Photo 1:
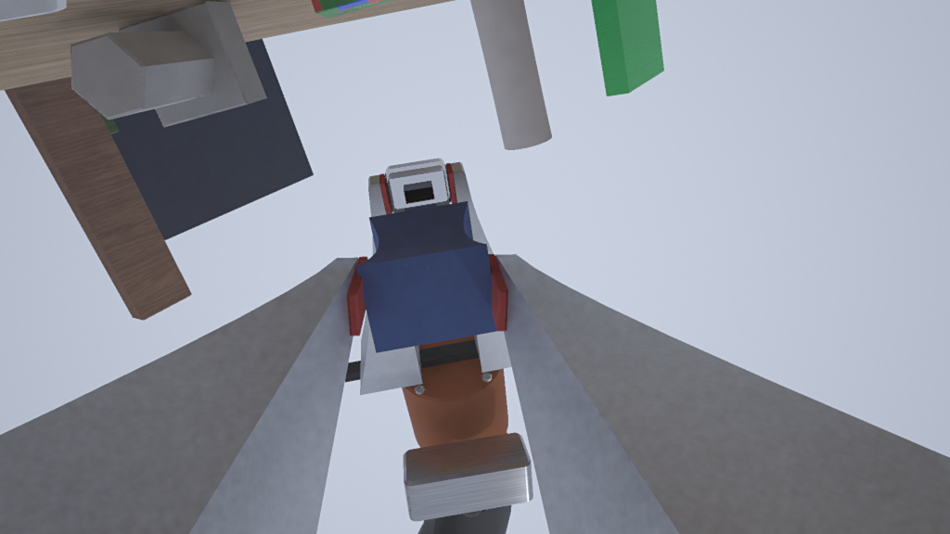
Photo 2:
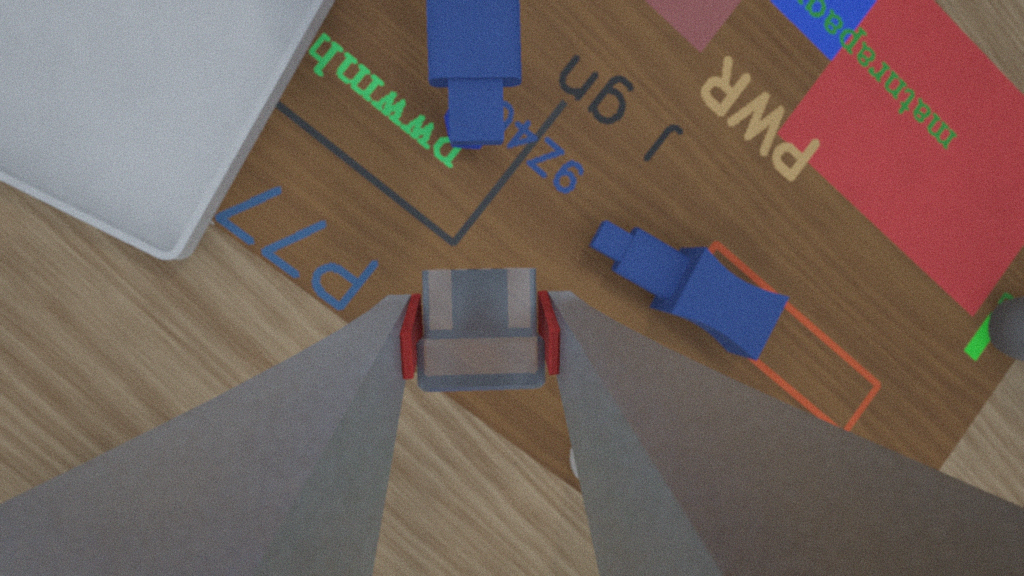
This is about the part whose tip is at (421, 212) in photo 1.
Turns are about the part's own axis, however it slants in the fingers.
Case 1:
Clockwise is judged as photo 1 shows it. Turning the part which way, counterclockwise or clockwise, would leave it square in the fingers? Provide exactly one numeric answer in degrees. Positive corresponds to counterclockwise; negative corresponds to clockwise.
-8
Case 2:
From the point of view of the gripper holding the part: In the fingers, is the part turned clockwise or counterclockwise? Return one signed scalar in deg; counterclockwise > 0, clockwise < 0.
8
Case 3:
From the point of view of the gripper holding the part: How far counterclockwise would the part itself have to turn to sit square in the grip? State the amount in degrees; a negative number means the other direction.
-8
